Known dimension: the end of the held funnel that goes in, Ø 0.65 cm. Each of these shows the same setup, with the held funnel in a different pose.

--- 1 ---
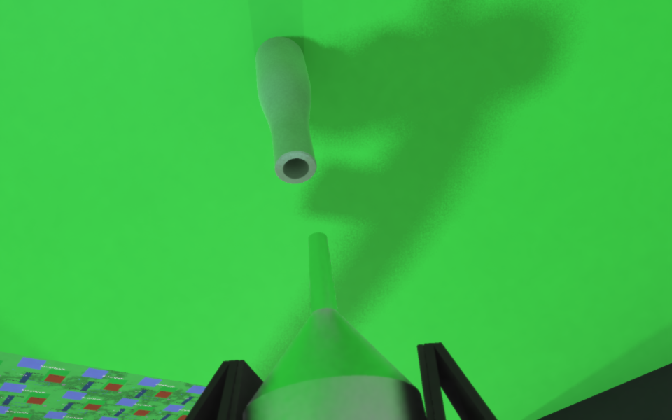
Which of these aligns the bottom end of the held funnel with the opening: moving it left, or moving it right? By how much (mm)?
3 mm left
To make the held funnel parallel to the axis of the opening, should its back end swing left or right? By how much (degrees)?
3.5° right
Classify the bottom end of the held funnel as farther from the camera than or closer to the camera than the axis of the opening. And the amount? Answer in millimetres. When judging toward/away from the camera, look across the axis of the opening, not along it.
2 mm farther
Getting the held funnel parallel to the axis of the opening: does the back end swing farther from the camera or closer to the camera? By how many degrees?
1.8° closer
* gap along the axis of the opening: 29 mm

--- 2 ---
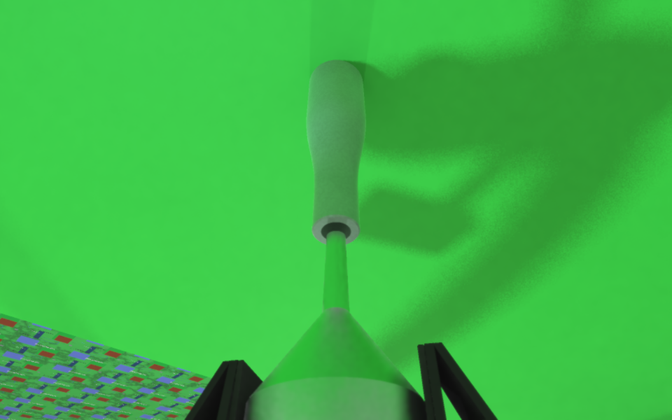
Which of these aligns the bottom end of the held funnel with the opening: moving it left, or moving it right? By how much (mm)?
0 mm
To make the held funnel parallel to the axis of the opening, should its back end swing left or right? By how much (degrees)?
0.0°
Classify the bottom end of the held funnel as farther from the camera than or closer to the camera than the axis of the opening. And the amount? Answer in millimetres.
0 mm
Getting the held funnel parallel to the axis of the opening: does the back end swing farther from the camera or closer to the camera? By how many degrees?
0.0°
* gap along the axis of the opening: 2 mm
